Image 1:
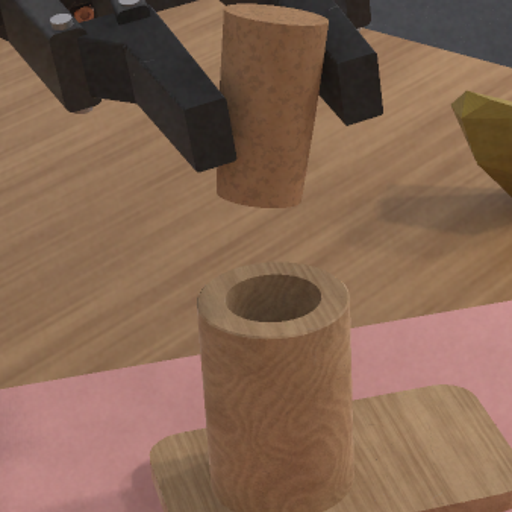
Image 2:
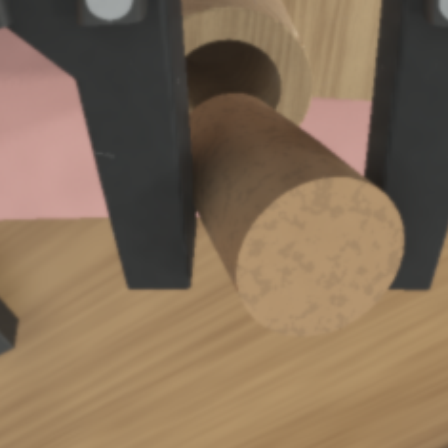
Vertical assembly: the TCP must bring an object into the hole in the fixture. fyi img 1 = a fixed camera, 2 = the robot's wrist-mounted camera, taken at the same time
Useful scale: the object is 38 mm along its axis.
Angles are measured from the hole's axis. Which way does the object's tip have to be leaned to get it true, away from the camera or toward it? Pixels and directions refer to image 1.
Away

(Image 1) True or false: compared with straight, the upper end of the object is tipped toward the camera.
False

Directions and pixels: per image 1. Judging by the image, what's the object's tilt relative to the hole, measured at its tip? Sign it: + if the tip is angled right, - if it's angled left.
-8°

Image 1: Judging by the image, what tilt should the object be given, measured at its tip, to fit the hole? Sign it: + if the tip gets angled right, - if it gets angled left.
8°

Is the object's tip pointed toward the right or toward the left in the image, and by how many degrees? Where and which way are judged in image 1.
Toward the left, 8°

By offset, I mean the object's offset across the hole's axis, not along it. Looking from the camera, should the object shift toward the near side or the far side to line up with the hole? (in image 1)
Near side

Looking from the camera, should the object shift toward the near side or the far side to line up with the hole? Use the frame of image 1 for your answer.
Near side

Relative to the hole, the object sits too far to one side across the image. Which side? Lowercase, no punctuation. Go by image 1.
left
